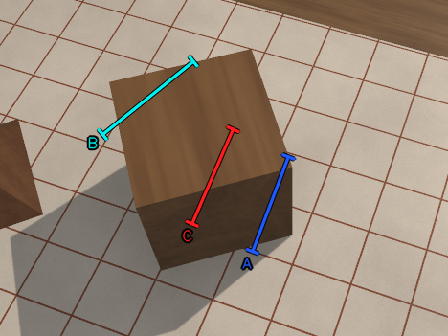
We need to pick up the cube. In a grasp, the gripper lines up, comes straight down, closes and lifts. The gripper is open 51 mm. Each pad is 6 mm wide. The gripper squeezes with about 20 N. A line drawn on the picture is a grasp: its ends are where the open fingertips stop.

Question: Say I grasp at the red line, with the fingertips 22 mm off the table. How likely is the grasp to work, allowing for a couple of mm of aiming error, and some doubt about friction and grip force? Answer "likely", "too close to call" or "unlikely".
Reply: unlikely
